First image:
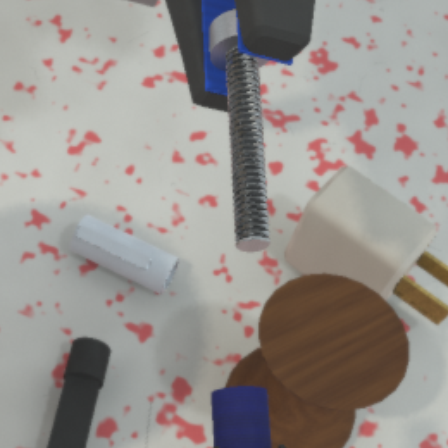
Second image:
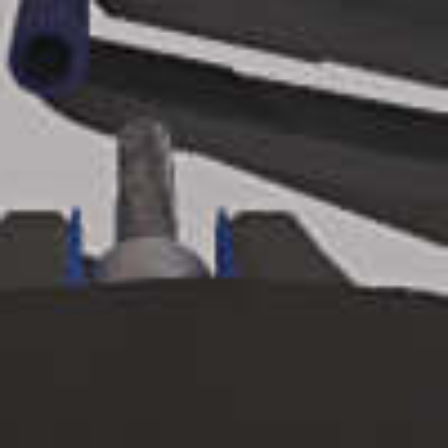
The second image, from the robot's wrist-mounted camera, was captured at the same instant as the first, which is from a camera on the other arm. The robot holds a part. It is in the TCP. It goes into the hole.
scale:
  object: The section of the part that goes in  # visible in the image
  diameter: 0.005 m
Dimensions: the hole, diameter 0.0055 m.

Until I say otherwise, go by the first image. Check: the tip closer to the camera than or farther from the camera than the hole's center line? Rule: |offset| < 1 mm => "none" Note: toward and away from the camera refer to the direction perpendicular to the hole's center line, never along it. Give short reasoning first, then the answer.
The first image: tip at (252, 246), hole at (238, 392)
The second image: tip at (144, 144), hole at (47, 60)
Let g be the gap along the axis, d the offset away from the first image's camera, and s the offset to the right in the first image
s ≈ 3.4 mm
In the first image it looks 20.2 mm out along the axis: 0.98 g - 0.2 d = 20.2
In the second image it looks 9.5 mm across the axis (right is positive): -0.92 d + 0.4 s = 9.5
Solving: g = 18.8 mm, d = -8.8 mm
So: closer

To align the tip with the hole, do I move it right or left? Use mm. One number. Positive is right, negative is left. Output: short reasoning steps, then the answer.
Tip at (252, 246), hole at (238, 392)
Gap along the axis ≈ 18.8 mm
Pushed straight in, it lands at (262, 377)
Its miss has a component of 24.9 px right
Scale that way ≈ 7.26 px/mm
Offset = 24.9 / 7.26 = 3.4 mm
So: -3.4

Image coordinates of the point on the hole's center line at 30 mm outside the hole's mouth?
(226, 201)

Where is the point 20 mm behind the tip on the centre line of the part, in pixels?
(245, 119)

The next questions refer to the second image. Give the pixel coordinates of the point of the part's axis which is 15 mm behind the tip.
(146, 209)

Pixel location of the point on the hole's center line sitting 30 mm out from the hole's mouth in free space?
(32, 175)

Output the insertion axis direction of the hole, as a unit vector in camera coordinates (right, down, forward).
[-0.01, -0.25, 0.97]

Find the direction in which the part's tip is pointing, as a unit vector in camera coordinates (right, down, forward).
[0.00, -0.23, 0.97]

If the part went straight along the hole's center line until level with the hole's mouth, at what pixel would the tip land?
(139, 75)

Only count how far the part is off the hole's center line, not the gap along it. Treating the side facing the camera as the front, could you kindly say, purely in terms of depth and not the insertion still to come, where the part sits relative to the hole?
Behind it

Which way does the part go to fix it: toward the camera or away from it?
Toward the camera, 1.3 mm.

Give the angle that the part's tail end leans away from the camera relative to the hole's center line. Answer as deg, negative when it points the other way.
-1
